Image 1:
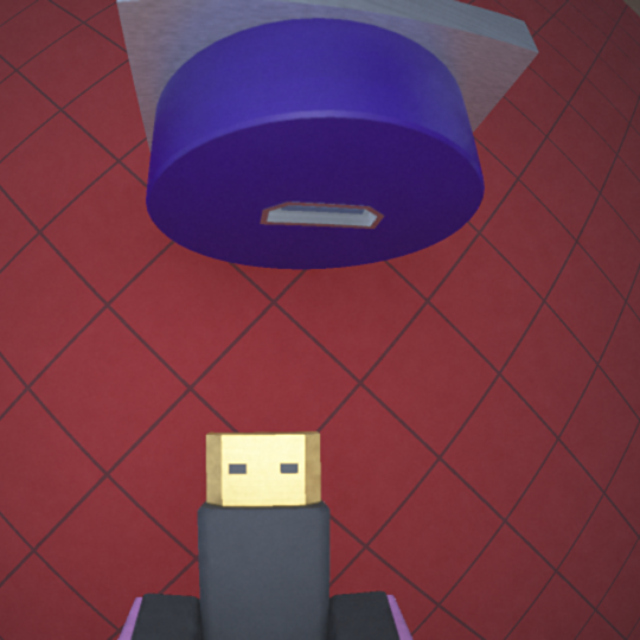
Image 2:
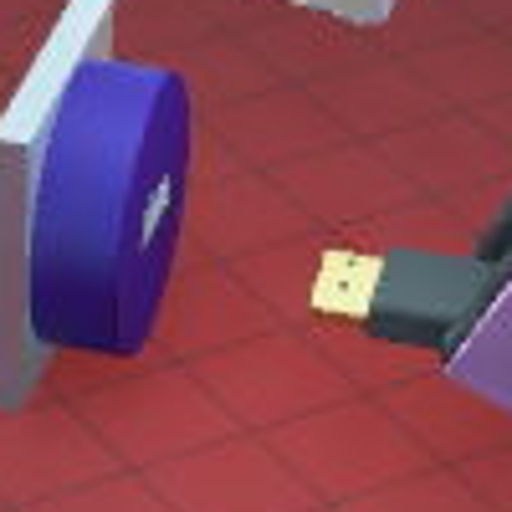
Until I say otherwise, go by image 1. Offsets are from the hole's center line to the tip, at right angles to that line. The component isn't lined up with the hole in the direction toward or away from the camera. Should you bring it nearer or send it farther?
Nearer

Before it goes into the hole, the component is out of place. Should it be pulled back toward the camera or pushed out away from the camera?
Pulled back

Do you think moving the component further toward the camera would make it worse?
No

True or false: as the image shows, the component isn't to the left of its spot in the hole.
False
